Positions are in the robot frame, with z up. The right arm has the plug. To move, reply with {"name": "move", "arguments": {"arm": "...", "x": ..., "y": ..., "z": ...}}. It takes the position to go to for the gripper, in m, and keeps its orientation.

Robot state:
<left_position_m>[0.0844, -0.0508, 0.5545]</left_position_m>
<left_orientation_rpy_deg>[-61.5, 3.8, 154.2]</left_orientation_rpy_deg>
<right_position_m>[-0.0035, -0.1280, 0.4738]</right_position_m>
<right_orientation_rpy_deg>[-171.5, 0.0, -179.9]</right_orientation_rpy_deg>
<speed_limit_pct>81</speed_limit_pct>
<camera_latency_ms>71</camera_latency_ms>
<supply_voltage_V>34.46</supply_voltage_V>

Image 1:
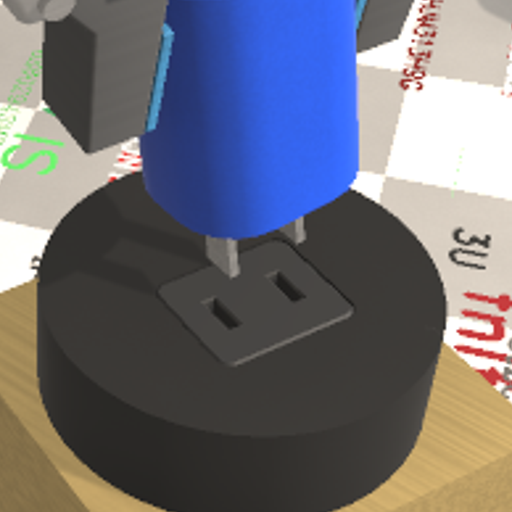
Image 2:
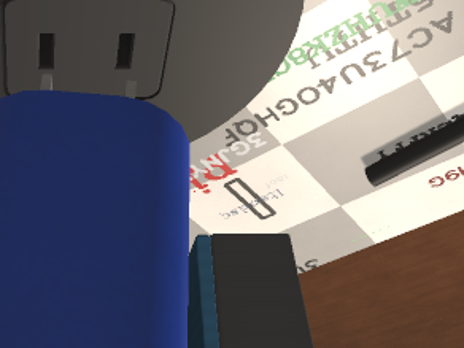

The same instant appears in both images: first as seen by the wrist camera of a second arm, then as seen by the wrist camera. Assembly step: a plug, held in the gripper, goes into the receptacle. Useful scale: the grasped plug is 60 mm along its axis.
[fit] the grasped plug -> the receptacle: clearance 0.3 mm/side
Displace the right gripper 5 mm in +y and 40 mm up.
{"name": "move", "arguments": {"arm": "right", "x": -0.0035, "y": -0.1230, "z": 0.5138}}
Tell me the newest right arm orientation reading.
[-171.5, 0.0, -179.9]
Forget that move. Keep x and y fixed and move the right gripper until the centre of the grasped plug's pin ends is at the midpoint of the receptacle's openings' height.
{"name": "move", "arguments": {"arm": "right", "x": -0.0035, "y": -0.1280, "z": 0.4638}}
